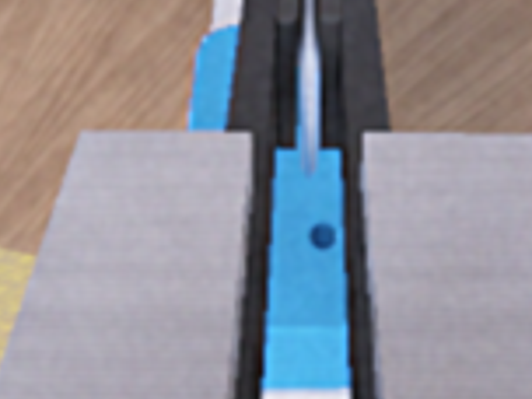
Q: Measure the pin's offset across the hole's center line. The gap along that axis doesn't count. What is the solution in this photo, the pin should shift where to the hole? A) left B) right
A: B
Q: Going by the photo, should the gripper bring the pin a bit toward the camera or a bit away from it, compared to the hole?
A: A bit away from the camera, 1.1 mm.
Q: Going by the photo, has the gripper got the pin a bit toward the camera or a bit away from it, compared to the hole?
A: A bit toward the camera, 1.1 mm.
